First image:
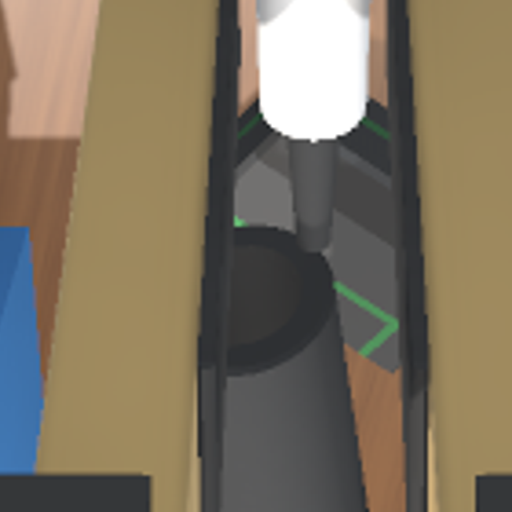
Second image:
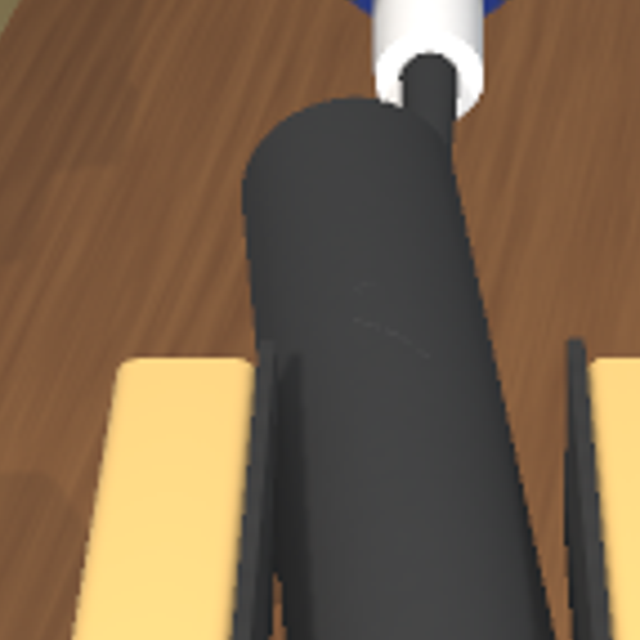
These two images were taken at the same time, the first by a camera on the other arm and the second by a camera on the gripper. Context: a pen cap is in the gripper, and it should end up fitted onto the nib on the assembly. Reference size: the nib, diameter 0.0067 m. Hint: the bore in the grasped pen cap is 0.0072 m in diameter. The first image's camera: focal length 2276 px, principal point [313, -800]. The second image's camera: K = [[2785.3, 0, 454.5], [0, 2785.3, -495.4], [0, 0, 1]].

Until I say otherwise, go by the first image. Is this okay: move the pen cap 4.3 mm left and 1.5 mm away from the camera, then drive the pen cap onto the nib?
No. That move goes the wrong way. Tilt the pen cap's rear end 6.8° left, pivoting on its leading end. Shift the pen cap 4.3 mm right and 1.5 mm away from the camera. Then slide it straight on.
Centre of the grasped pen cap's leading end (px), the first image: [240, 294]
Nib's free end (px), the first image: [313, 239]
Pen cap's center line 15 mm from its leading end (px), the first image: [272, 485]
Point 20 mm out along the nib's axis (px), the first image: [313, 500]
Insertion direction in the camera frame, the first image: [0.00, -0.95, -0.32]
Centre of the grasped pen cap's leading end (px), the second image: [347, 184]
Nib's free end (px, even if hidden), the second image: [429, 181]
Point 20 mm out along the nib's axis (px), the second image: [431, 438]
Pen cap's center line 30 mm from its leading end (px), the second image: [415, 618]
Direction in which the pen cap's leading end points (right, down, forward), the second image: [-0.13, -0.38, 0.92]
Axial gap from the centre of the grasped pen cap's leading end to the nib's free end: 2.5 mm
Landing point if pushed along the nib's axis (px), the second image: [349, 156]
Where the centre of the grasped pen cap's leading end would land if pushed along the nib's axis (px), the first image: [240, 260]
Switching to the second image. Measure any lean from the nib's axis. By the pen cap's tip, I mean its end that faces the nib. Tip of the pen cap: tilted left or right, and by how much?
Left by 6.8°
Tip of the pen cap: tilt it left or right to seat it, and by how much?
Right by 6.8°
